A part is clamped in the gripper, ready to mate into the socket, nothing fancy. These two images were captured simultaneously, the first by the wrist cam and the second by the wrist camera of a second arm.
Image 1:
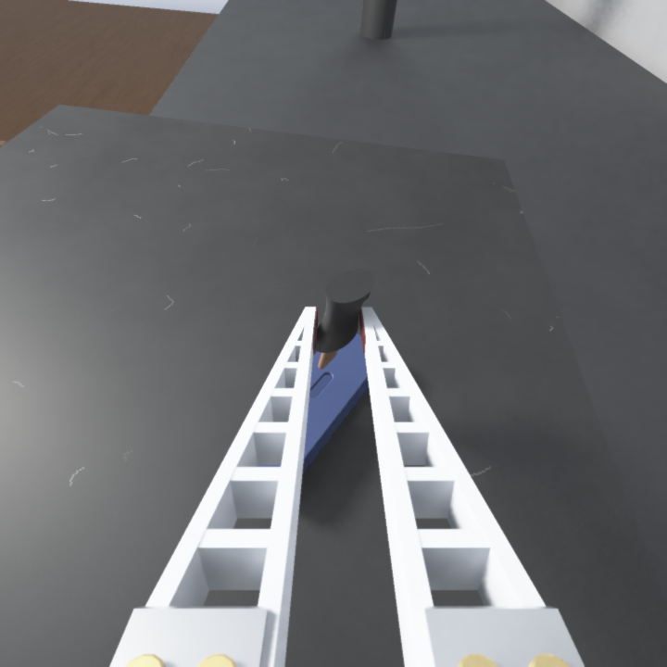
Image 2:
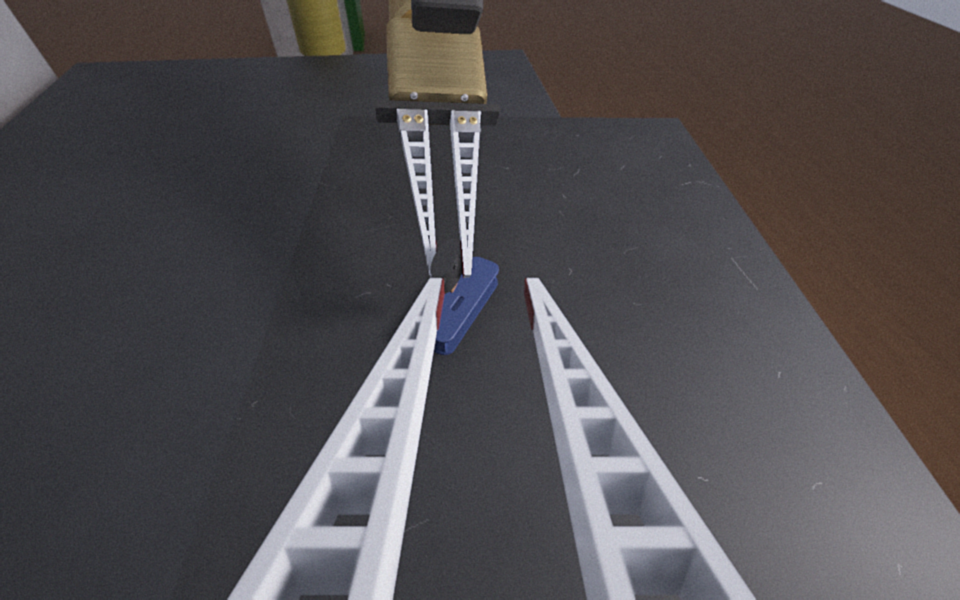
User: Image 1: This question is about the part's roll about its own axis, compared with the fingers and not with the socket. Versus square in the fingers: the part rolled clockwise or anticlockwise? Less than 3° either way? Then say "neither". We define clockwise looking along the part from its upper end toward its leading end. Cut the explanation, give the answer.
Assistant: clockwise
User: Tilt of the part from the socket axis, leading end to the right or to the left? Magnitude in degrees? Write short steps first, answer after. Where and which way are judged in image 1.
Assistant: Leading end at [327, 360]
30 mm back along its center line: [347, 299]
If it were straight, that would be at [332, 311]
The difference has a component of 13.6 px to the right
At about 2.91 px/mm, that's 13.6 / 2.91 = 4.7 mm
Its upper end leans asin(4.7 / 30) = 9° that way, so its leading end points to the left
Answer: left, 9°
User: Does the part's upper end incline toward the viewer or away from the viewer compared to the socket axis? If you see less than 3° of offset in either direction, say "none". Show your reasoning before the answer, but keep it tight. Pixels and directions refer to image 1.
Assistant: If it were straight, the part would be seen about 34° from end-on
It's seen about 49° from end-on
Its upper end leans 49 - 34 = 15° away from the viewer, so its leading end points toward the viewer
Answer: away
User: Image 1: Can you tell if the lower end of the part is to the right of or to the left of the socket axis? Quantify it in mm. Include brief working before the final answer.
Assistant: Leading end at [327, 360], socket at [321, 384]
Gap along the axis ≈ 18.9 mm
Pushed straight in, it lands at [324, 384]
Its miss has a component of 3.6 px to the right
Scale that way ≈ 2.29 px/mm
Offset = 3.6 / 2.29 = 1.6 mm
Answer: right, 1.6 mm
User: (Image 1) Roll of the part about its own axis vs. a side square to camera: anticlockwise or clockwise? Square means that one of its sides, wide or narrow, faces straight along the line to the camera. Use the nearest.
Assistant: clockwise
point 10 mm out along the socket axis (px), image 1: [322, 372]
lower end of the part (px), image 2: [454, 285]
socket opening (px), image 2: [457, 303]
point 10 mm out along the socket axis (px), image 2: [457, 293]
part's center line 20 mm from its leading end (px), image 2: [449, 270]
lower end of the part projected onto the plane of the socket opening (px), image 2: [455, 303]
